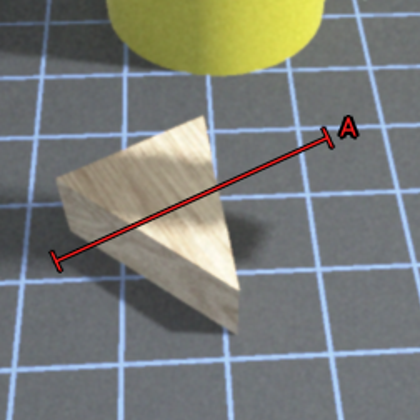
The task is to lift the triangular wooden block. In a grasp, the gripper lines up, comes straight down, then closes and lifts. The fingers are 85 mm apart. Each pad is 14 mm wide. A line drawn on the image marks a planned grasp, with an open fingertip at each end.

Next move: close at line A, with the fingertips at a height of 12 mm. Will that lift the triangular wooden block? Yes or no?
Yes
